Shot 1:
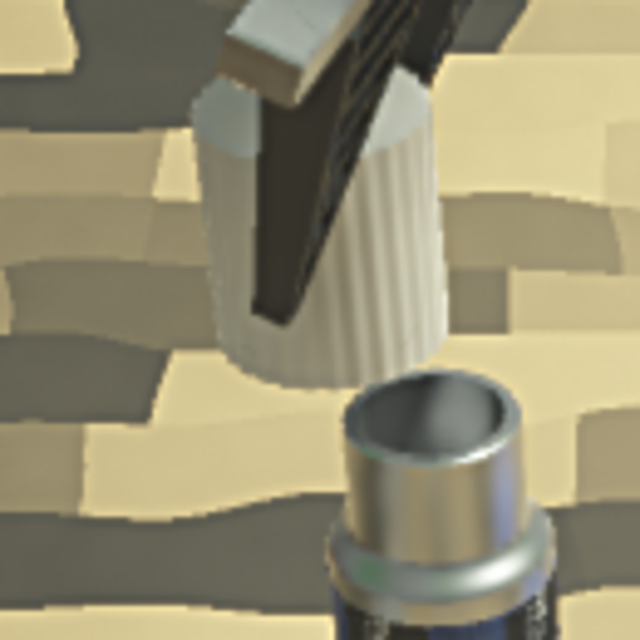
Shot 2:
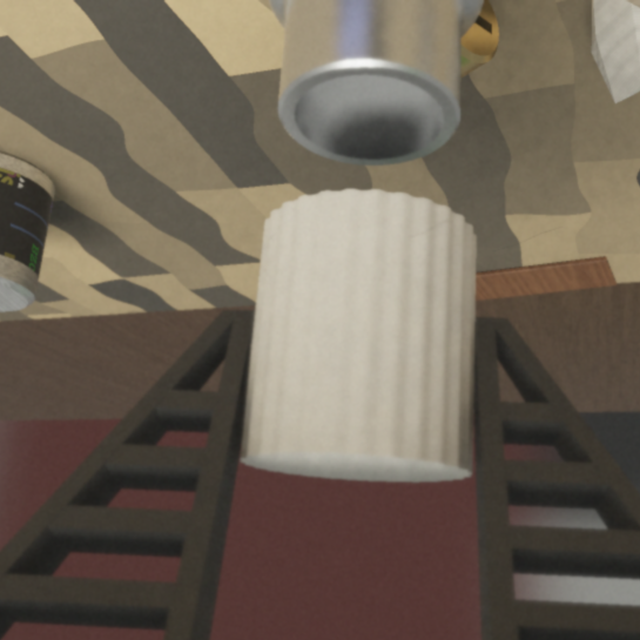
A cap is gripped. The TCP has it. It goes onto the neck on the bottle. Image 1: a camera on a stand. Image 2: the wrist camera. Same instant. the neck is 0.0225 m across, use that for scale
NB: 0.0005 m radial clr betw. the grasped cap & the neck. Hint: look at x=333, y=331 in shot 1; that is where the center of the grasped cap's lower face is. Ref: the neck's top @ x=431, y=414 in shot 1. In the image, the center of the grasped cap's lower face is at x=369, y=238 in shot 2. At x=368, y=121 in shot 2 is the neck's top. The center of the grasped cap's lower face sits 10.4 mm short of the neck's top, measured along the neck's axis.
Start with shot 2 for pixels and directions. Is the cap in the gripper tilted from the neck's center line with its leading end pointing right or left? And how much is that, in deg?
right, 1 degree
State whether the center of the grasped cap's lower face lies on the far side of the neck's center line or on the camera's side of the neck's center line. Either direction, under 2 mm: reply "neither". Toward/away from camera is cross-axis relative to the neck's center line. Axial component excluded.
far side
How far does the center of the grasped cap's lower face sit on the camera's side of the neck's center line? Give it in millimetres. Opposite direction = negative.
-11.8
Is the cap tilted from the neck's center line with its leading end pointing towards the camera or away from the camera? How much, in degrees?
towards, 1 degree
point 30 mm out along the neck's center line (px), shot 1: x=415, y=203
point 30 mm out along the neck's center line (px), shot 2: x=357, y=355
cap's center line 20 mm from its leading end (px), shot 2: x=360, y=383
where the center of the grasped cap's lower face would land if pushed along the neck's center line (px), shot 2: x=372, y=169
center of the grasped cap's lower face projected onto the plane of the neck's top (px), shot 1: x=340, y=402
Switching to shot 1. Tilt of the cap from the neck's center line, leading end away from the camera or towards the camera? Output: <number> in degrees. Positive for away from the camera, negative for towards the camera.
-1
